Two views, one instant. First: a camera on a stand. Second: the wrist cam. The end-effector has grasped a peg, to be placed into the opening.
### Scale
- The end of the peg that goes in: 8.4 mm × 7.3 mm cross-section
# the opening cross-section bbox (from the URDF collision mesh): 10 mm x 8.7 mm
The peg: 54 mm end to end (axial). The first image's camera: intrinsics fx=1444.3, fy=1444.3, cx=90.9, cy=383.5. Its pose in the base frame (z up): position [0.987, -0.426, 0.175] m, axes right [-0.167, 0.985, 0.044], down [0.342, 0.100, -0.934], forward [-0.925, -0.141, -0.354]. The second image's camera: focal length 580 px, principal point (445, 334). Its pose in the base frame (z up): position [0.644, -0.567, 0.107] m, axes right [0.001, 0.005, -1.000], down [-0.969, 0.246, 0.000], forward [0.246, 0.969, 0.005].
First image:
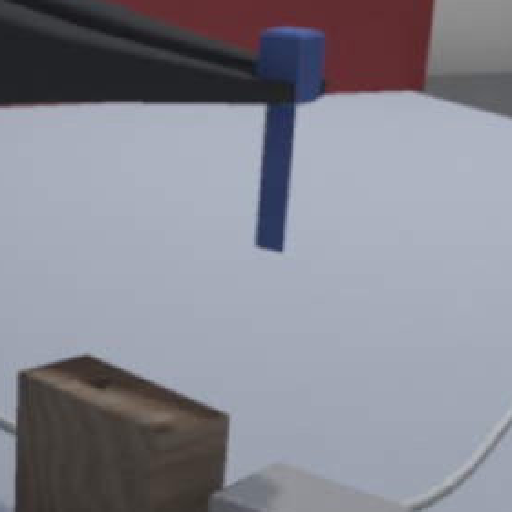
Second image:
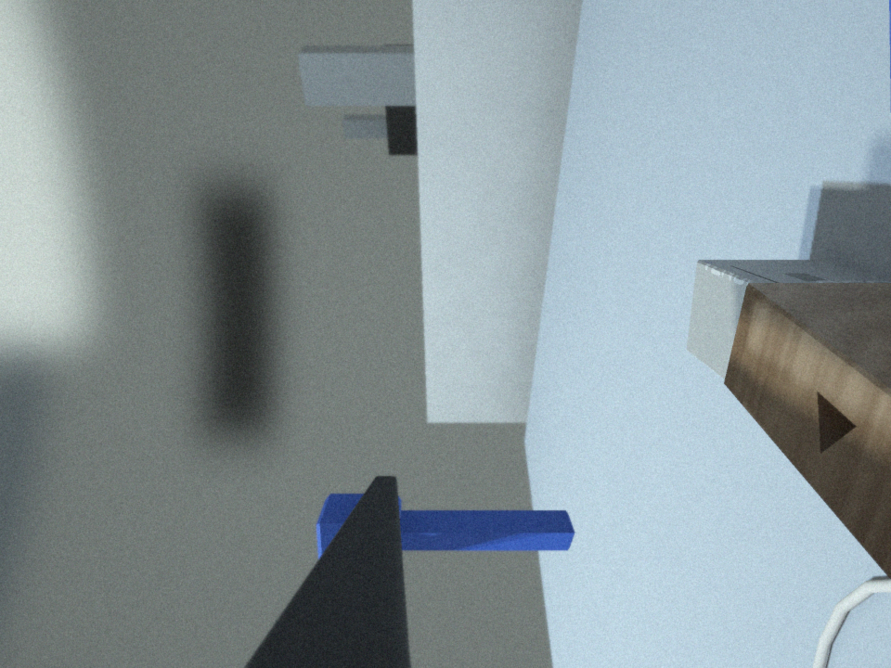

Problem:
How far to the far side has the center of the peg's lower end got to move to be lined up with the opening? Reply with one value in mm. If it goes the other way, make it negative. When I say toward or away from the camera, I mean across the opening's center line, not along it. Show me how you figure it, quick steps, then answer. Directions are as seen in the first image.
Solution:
The first image: tip at (274, 248), opening at (98, 383)
The second image: tip at (571, 531), opening at (830, 423)
Let g be the gap along the axis, d the offset away from the first image's camera, and s the offset to the right in the first image
s ≈ 41.5 mm
In the first image it looks 35.7 mm out along the axis: 0.94 g + 0.35 d - 0.02 s = 35.7
In the second image it looks 22.9 mm across the axis (down is positive): 0.98 d + 0.18 s = 22.9
Solving: g = 33.0 mm, d = 15.7 mm
So: -15.7
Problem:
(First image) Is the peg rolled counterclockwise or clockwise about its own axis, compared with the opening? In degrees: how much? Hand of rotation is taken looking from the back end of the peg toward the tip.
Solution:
Counterclockwise, 10 degrees
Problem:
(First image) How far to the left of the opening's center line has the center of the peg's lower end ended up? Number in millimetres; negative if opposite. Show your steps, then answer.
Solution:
Tip at (274, 248), opening at (98, 383)
Gap along the axis ≈ 33.2 mm
Pushed straight in, it lands at (262, 373)
Its miss has a component of 163.4 px right
Scale that way ≈ 3.94 px/mm
Offset = 163.4 / 3.94 = 41.5 mm
So: -41.5
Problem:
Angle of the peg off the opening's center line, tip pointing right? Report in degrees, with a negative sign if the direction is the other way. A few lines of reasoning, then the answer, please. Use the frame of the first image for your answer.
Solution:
Tip at (274, 248)
50 mm back along its center line: (291, 45)
If it were straight, that would be at (292, 45)
The difference has a component of 1.0 px left
At about 4.22 px/mm, that's 1.0 / 4.22 = 0.2 mm
Its back end leans asin(0.2 / 50) = 0° that way
So: 0
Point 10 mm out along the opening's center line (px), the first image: (99, 345)
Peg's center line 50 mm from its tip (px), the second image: (338, 531)
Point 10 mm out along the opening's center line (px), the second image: (766, 423)
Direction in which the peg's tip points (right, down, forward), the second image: [1.00, 0.00, 0.00]
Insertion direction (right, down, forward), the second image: [1.00, 0.00, -0.01]
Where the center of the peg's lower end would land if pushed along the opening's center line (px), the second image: (726, 531)
